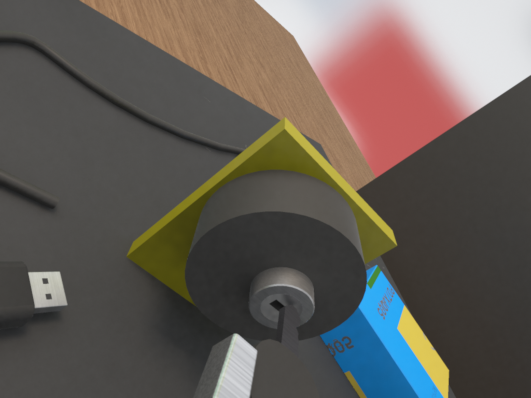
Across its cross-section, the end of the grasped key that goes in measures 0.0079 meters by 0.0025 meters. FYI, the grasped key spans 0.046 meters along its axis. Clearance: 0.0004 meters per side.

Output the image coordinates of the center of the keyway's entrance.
(281, 308)
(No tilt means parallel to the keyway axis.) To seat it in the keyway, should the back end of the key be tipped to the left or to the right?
right
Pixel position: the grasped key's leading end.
(291, 308)
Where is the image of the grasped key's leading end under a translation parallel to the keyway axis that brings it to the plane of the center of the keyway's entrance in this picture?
(291, 305)
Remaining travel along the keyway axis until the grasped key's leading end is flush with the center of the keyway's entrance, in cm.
0.12 cm
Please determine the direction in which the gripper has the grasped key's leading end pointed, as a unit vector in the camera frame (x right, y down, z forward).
[0.12, -0.48, 0.87]
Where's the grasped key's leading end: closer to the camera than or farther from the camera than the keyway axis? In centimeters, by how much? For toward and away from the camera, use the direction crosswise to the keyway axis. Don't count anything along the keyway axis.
closer, 0.14 cm
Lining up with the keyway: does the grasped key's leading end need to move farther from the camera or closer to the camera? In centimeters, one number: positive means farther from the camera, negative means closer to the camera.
0.14
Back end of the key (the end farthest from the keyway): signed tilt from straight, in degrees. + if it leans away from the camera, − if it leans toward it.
-5°
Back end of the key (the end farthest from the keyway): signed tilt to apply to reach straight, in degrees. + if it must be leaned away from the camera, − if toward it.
5°
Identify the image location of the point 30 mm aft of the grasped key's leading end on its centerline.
(283, 388)
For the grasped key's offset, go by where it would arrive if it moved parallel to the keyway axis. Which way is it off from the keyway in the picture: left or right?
Right
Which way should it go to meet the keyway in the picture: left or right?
Left
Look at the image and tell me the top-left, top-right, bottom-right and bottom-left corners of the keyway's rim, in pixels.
(268, 303), (276, 299), (293, 313), (286, 317)
